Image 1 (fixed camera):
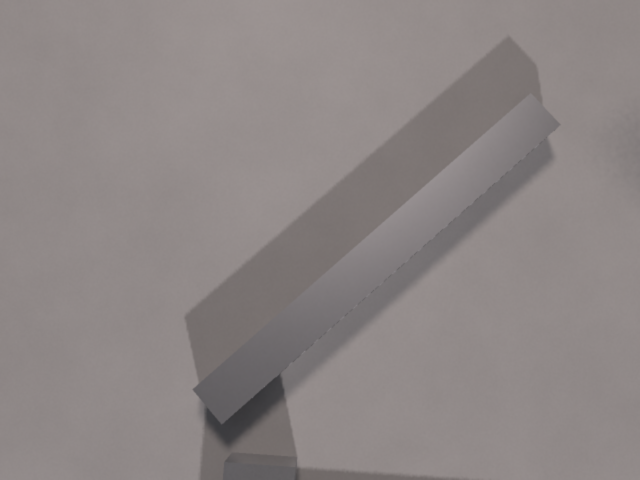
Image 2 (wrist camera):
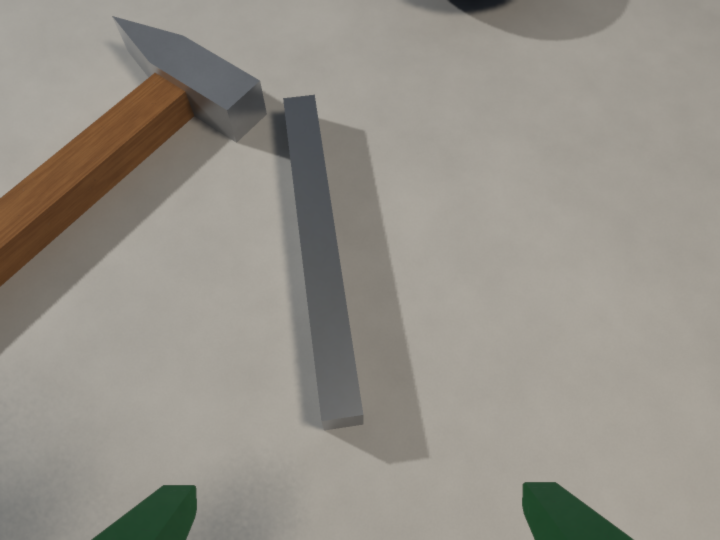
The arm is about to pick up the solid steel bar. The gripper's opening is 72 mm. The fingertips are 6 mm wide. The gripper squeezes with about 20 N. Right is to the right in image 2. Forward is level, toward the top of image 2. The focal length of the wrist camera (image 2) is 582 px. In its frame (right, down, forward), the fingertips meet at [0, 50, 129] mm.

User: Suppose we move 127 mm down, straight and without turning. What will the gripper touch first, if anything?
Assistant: Nothing
